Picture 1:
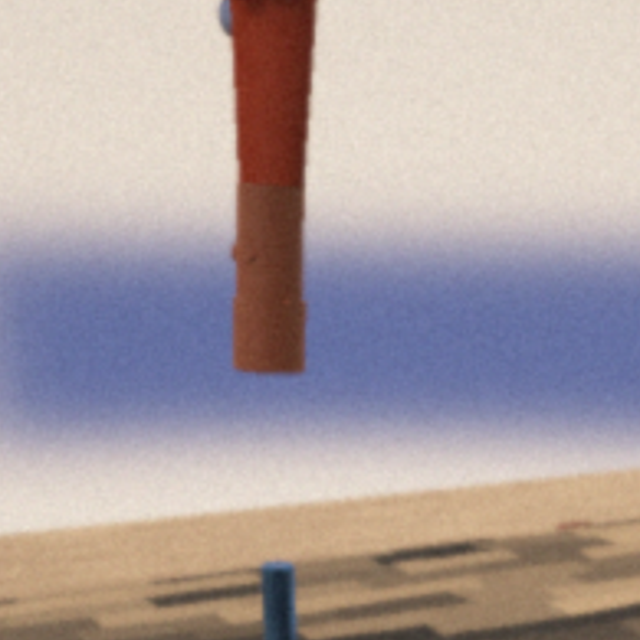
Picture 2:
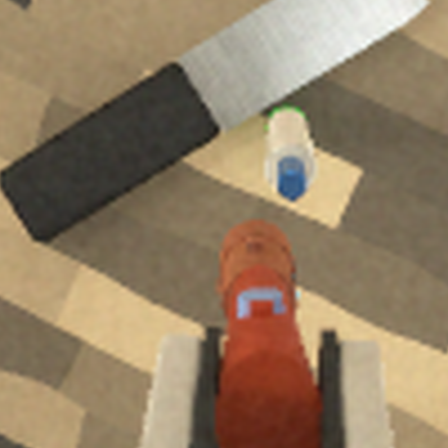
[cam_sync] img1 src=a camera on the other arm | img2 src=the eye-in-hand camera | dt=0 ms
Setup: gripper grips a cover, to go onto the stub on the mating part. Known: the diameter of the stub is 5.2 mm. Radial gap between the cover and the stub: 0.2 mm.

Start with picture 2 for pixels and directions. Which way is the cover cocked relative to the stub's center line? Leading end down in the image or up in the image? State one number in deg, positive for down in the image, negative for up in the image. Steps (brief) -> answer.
Leading end at (255, 253)
50 mm back along its center line: (266, 387)
If it were straight, that would be at (244, 367)
The difference has a component of 20.1 px down in the image
At about 9.98 px/mm, that's 20.1 / 9.98 = 2.0 mm
Its back end leans asin(2.0 / 50) = 2° that way, so its leading end points up in the image
Answer: -2

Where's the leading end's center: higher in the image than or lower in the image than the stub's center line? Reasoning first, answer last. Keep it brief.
Leading end at (255, 253), stub at (292, 185)
Gap along the axis ≈ 29.5 mm
Pushed straight on, it lands at (259, 215)
Its miss has a component of 30.1 px down in the image
Scale that way ≈ 5.93 px/mm
Offset = 30.1 / 5.93 = 5.1 mm
Answer: lower

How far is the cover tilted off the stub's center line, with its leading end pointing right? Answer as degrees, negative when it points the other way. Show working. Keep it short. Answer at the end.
Leading end at (255, 253)
50 mm back along its center line: (266, 387)
If it were straight, that would be at (244, 367)
The difference has a component of 22.5 px right
At about 10.62 px/mm, that's 22.5 / 10.62 = 2.1 mm
Its back end leans asin(2.1 / 50) = 2° that way, so its leading end points left
Answer: -2

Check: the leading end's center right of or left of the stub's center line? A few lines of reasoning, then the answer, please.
Leading end at (255, 253), stub at (292, 185)
Gap along the axis ≈ 29.5 mm
Pushed straight on, it lands at (259, 215)
Its miss has a component of 32.6 px left
Scale that way ≈ 6.01 px/mm
Offset = 32.6 / 6.01 = 5.4 mm
Answer: left

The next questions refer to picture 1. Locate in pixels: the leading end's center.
(269, 370)

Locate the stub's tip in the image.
(277, 564)

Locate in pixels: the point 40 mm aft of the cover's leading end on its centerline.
(272, 43)

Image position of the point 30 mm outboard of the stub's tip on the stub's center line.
(268, 361)

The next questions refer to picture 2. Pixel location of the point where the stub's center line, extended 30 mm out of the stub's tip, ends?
(294, 218)

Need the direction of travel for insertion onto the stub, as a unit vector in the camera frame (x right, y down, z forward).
[0.01, -0.15, 0.99]

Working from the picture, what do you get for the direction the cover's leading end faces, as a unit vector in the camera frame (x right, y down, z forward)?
[-0.03, -0.19, 0.98]

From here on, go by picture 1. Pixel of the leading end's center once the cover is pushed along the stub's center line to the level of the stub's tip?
(278, 576)

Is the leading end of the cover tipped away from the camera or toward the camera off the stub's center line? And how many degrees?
0 degrees
